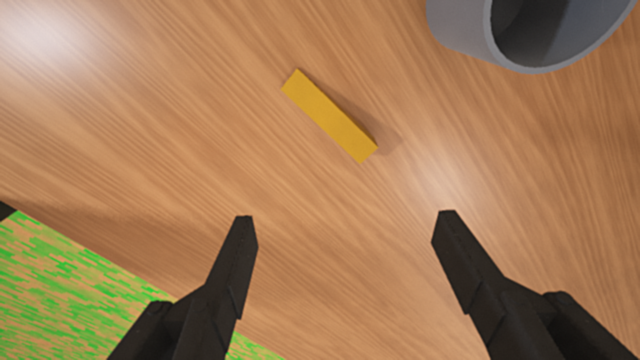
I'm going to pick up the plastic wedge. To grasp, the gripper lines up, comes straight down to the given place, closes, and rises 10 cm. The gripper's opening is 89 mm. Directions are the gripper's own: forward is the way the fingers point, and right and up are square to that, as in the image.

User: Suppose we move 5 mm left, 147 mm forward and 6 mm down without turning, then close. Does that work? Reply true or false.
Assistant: true

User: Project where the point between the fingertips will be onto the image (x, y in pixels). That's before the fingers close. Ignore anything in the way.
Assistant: (327, 128)

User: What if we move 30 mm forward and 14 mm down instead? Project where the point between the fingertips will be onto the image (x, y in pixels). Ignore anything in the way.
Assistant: (340, 212)

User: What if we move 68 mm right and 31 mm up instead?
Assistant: (502, 171)

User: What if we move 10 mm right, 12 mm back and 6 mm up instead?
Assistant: (369, 237)

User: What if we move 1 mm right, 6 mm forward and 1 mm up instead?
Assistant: (346, 219)
